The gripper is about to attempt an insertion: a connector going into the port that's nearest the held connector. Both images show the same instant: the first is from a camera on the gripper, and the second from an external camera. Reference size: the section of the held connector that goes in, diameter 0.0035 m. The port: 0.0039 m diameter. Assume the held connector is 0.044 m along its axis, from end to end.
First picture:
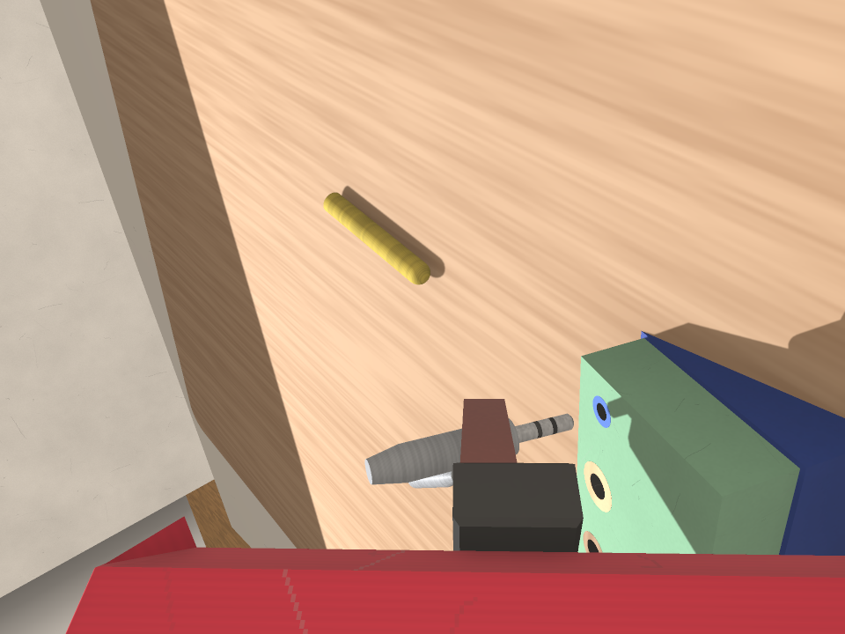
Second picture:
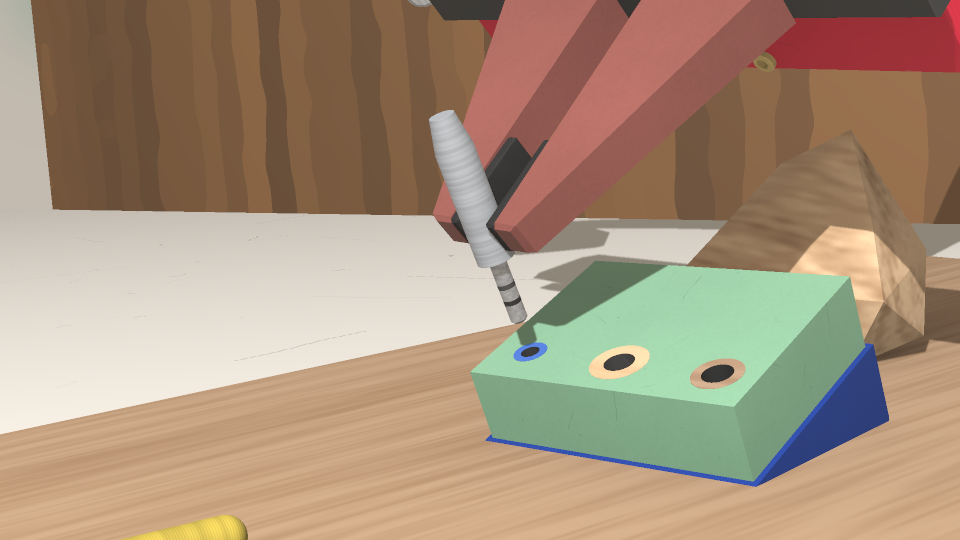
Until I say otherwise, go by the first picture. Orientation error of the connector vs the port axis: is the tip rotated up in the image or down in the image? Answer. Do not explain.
Down

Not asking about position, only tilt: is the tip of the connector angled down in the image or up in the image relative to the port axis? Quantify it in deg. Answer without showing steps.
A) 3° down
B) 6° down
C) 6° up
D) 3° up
A

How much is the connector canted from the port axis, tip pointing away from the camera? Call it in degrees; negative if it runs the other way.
3
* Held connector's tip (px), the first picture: (571, 421)
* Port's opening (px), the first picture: (601, 411)
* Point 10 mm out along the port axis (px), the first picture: (559, 424)
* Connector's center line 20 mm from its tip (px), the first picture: (484, 442)
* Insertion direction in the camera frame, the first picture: [0.94, -0.24, 0.24]
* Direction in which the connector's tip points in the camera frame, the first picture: [0.94, -0.18, 0.29]
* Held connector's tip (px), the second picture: (520, 320)
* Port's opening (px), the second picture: (530, 351)
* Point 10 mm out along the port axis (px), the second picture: (516, 308)
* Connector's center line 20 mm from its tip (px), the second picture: (485, 231)
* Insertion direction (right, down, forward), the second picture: [0.29, 0.87, 0.40]
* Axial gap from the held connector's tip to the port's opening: 0.0073 m
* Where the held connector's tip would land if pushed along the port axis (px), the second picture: (530, 352)
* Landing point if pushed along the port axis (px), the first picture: (601, 411)
